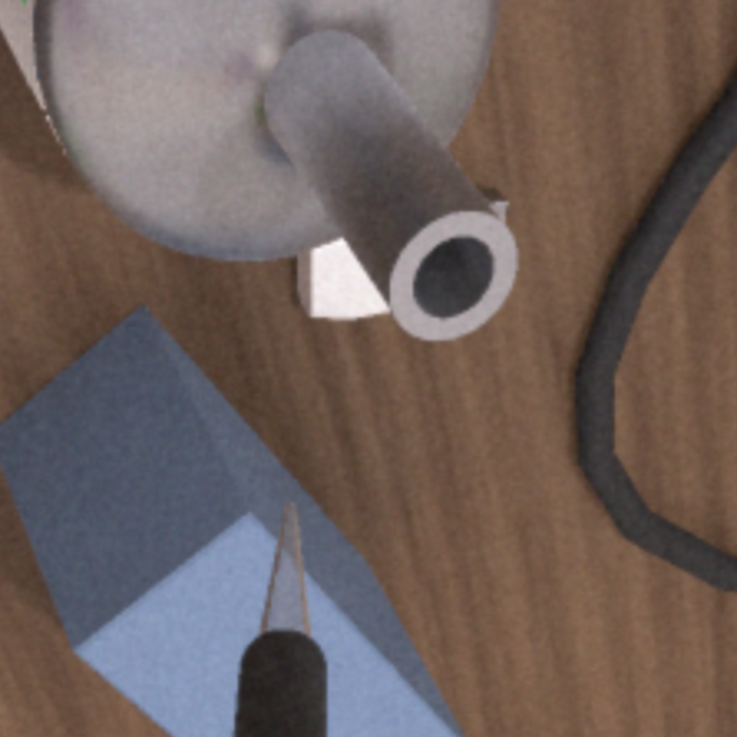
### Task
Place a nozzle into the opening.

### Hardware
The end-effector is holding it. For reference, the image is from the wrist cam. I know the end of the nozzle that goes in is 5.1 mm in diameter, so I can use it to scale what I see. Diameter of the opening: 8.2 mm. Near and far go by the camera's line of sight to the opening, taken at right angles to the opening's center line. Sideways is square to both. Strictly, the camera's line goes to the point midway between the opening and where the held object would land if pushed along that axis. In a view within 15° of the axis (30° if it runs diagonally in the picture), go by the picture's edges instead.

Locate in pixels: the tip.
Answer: [290, 506]

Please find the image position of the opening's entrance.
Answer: [453, 277]

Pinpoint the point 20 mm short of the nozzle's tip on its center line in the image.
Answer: [287, 585]

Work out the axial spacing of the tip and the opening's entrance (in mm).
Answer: 5.2 mm

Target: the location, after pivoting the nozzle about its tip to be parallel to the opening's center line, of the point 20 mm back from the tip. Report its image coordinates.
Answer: [359, 634]

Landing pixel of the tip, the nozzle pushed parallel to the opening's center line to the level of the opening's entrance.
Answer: [274, 475]

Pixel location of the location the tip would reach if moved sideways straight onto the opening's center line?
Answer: [474, 306]

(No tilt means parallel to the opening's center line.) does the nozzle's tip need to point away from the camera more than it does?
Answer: no

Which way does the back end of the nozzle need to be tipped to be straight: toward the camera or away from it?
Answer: The back end needs to be tipped away from the camera.

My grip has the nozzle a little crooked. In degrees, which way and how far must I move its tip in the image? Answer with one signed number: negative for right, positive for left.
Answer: 8°

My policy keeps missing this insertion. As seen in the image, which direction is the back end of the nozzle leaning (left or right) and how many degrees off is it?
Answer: Left, 8 degrees

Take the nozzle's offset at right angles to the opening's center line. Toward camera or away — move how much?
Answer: 7.0 mm toward the camera.

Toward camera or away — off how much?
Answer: 7.0 mm away from the camera.
